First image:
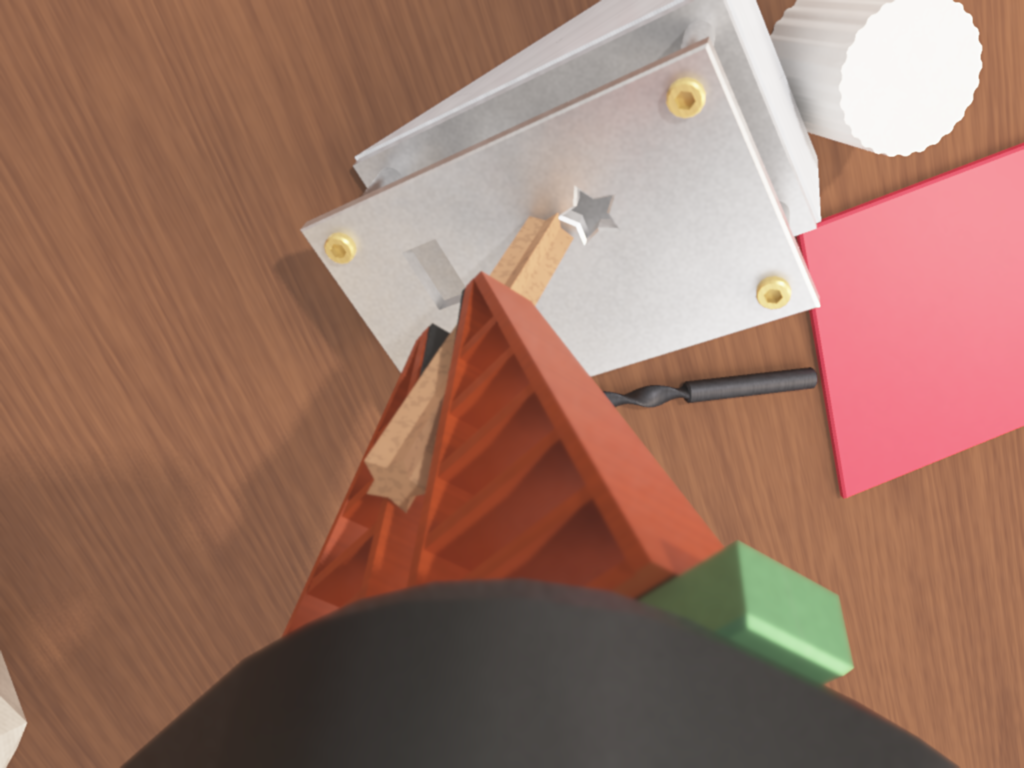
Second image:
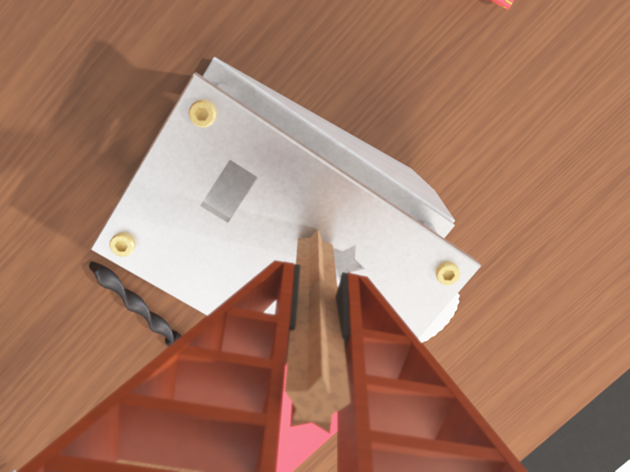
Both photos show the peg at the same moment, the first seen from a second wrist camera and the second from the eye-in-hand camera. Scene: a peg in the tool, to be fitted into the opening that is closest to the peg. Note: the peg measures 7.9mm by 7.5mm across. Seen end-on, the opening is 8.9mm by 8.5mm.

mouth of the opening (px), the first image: [590, 215]
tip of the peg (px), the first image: [548, 233]
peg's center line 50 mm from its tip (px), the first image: [435, 417]
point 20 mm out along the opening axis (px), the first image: [567, 281]
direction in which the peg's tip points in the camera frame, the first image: [0.30, -0.56, 0.77]
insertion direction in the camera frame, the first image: [0.22, -0.60, 0.77]
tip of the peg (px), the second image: [314, 246]
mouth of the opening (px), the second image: [342, 262]
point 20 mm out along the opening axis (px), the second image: [347, 305]
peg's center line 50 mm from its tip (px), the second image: [315, 356]
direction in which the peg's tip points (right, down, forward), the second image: [0.00, -0.28, 0.96]
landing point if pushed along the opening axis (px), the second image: [314, 245]
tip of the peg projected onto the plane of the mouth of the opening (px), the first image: [549, 231]
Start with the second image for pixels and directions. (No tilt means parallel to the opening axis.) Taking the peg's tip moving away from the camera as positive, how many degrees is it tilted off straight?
5°
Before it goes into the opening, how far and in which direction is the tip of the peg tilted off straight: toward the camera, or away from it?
5° away from the camera
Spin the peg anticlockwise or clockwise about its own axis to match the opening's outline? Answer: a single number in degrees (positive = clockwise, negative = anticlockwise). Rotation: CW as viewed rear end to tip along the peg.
23
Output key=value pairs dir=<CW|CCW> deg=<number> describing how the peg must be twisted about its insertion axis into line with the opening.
dir=CW deg=23
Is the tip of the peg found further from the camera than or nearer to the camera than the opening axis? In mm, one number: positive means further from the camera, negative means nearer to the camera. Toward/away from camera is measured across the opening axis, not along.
-5
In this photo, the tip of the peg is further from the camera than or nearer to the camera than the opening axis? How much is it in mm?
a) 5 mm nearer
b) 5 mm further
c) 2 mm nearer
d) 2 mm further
a
